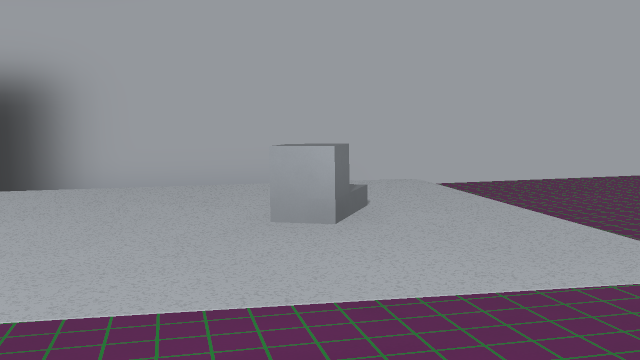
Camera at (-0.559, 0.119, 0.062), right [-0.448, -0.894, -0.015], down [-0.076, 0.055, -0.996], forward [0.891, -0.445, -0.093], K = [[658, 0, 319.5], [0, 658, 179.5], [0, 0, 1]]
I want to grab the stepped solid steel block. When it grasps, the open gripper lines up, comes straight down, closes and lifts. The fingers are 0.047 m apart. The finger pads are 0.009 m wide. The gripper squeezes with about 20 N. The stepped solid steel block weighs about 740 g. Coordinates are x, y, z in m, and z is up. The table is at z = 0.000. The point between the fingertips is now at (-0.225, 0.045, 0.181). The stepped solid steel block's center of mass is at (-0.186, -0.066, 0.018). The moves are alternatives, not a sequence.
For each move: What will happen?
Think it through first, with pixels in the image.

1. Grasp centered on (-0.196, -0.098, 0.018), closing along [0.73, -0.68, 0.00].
Open fingertips: (361, 189) and (376, 181)
Their height above the table: 0.018 m
Way in: a finger hits the stepped solid steel block at (340, 144).
Answer: A finger hits the stepped solid steel block on the way in.

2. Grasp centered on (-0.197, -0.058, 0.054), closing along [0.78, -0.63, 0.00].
Open fingertips: (304, 132) and (321, 130)
Their height above the table: 0.054 m
Way in: clear.
Between the pads: nothing. They close 0.008 m short of it.
Answer: The fingers miss it, and close on air.

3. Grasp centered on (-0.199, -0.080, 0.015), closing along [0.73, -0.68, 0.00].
Open fingertips: (338, 197) and (356, 189)
Their height above the table: 0.015 m
Way in: a finger hits the stepped solid steel block at (337, 146).
Answer: A finger hits the stepped solid steel block on the way in.

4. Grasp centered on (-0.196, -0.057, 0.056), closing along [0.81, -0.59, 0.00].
Open fingertips: (304, 128) and (318, 127)
Their height above the table: 0.056 m
Way in: clear.
Between the pads: nothing. They close 0.010 m short of it.
Answer: The fingers miss it, and close on air.
